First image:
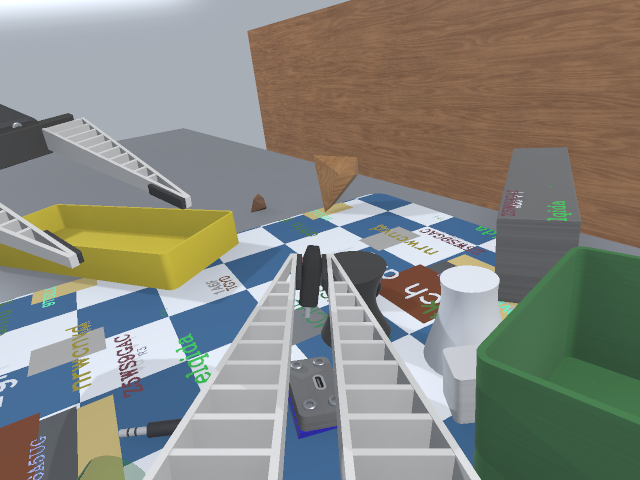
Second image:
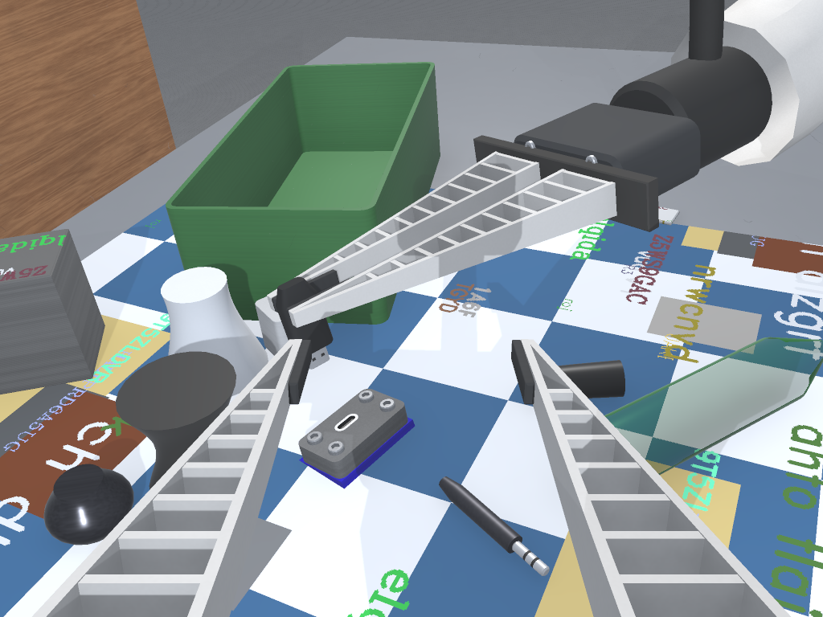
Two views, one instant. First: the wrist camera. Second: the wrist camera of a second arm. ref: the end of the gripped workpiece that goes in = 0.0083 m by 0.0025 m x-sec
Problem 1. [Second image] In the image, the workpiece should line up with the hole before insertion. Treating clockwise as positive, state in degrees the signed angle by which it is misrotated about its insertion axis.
+14°

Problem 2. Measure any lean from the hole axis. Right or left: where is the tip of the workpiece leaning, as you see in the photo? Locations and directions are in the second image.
right

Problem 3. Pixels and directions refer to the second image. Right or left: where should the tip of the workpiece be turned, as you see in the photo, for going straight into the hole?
left

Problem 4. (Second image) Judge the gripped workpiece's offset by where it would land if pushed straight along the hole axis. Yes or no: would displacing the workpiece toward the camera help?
No

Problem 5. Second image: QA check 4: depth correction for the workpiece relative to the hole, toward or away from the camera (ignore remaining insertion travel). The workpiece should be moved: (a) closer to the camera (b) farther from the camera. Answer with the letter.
b

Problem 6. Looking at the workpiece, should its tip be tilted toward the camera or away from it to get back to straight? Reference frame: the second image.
away

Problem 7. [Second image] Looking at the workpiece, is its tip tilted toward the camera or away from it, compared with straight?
toward

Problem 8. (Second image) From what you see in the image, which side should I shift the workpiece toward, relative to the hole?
The right

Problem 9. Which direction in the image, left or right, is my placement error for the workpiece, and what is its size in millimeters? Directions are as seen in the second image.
Left, 3.6 mm

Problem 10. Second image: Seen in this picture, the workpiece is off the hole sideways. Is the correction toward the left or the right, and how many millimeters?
Toward the right, 3.6 mm
